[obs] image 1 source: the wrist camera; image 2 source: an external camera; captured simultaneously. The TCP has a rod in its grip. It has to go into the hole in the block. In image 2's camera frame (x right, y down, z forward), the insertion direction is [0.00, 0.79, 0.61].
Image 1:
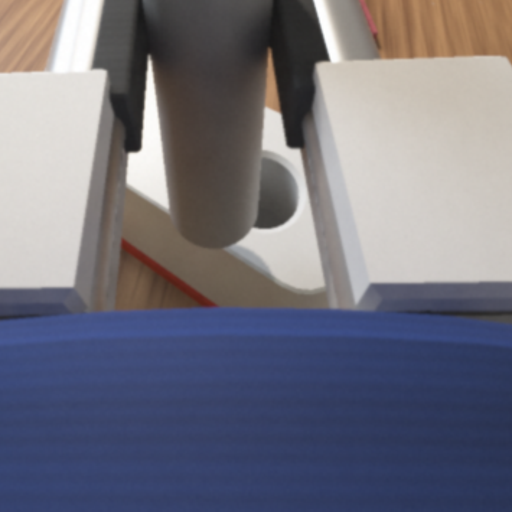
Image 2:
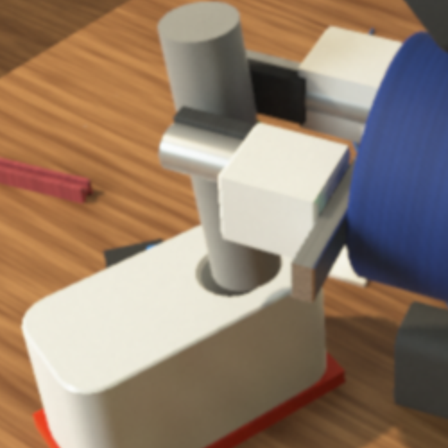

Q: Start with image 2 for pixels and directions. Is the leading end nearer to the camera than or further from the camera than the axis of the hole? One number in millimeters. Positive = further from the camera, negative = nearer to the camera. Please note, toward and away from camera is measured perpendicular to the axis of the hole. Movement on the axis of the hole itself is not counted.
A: -18.5
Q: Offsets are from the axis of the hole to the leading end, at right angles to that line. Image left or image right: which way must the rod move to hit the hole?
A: Image left
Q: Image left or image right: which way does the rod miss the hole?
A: Image right
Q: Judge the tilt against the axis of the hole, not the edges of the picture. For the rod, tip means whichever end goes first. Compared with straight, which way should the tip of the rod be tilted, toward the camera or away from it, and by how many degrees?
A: Away from the camera, 3°
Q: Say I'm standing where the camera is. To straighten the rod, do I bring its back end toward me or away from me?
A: Toward
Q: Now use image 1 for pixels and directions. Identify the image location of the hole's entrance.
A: [261, 188]
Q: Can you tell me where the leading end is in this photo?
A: [213, 203]
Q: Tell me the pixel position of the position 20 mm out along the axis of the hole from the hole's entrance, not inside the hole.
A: [264, 150]
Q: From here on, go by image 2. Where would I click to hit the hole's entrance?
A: [233, 270]
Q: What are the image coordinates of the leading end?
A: [247, 266]
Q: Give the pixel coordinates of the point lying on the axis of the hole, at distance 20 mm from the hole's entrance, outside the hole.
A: [228, 224]
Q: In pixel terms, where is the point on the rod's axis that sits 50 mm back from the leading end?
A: [221, 133]
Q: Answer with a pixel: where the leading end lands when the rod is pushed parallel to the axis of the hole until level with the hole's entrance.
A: [251, 308]
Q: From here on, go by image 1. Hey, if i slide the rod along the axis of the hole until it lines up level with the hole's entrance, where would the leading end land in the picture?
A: [214, 236]
